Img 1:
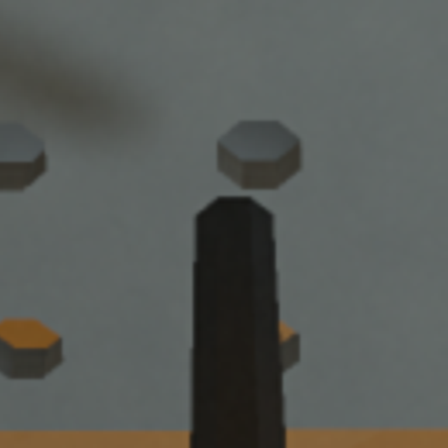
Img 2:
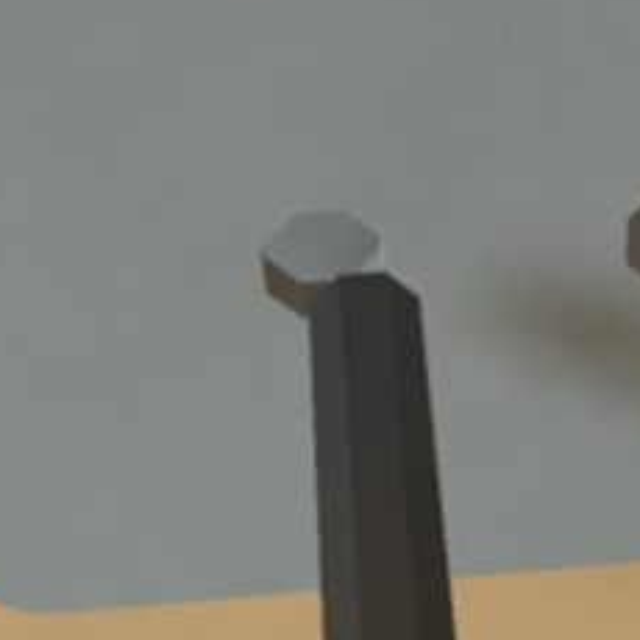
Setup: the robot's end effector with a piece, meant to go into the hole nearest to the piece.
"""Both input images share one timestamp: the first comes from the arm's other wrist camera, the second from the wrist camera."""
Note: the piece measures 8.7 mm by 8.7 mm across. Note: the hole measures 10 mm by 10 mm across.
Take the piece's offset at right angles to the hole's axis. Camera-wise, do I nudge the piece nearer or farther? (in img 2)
farther

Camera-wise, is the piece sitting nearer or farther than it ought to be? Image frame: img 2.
nearer

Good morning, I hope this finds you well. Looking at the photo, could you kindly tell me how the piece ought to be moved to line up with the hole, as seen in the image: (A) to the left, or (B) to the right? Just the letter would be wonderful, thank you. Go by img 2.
A

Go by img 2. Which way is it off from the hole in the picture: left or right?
Right
